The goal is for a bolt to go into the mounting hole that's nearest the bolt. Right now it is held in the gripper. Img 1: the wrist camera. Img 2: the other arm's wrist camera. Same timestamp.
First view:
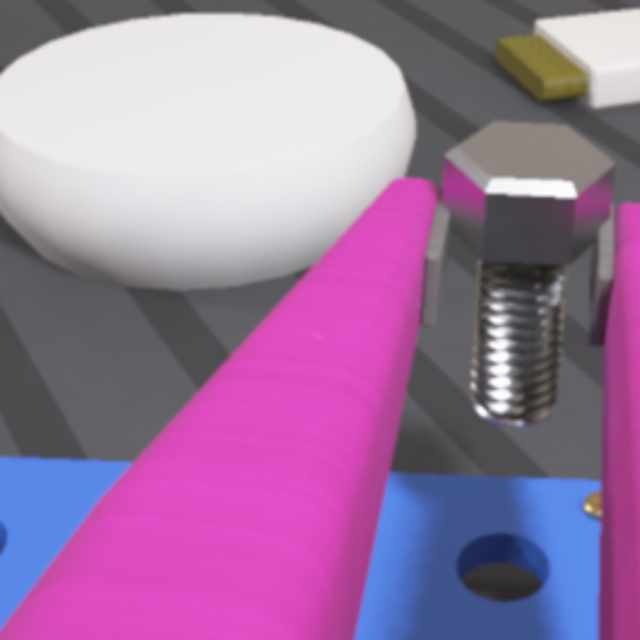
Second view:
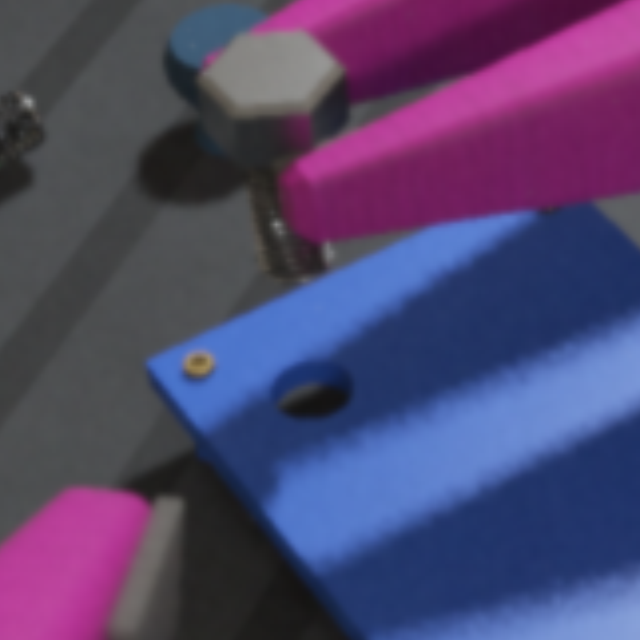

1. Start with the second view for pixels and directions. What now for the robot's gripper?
It's lined up and straight, so push it straight in.
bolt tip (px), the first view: (513, 401)
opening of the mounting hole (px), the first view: (503, 566)
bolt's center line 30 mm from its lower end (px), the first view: (529, 165)
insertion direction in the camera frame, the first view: [-0.05, 0.92, 0.38]
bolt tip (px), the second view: (295, 260)
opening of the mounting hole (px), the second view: (312, 389)
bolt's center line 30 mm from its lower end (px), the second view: (271, 78)
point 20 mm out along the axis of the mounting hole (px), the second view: (298, 282)
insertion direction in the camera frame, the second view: [0.04, 0.72, 0.70]
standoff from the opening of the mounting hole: 24 mm
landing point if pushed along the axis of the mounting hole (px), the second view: (311, 389)
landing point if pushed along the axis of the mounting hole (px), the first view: (503, 566)
